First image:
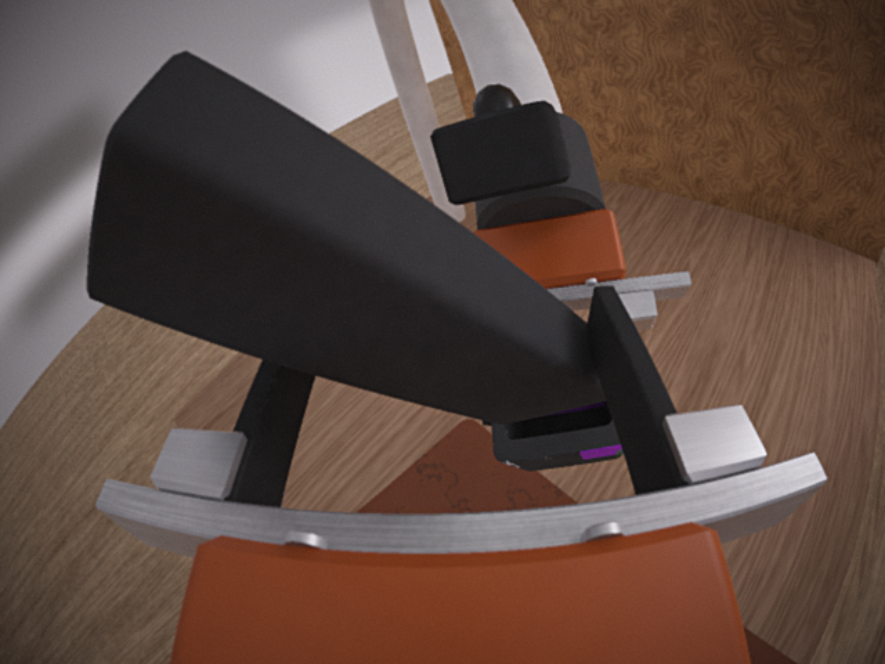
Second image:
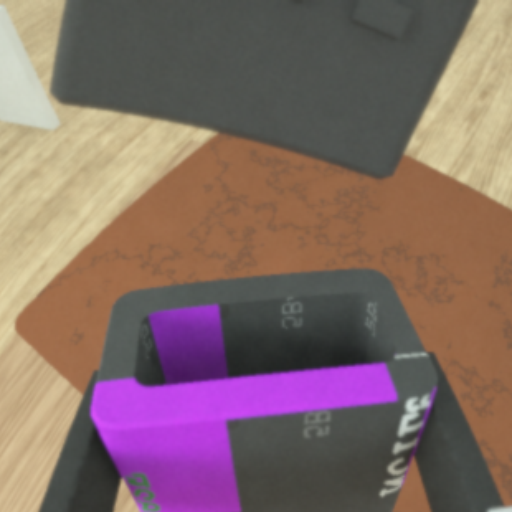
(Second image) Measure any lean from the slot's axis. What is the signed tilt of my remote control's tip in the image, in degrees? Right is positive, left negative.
-20.4°
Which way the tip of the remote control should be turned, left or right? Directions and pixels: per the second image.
It should be turned to the right.
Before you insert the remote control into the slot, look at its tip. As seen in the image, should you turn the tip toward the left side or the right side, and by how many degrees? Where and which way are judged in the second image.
The right side, 20.4 degrees
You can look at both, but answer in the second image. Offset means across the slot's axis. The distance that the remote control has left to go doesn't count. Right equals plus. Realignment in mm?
2.6 mm
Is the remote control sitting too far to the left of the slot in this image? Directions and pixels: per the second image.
Yes
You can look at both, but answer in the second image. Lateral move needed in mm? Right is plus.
2.6 mm
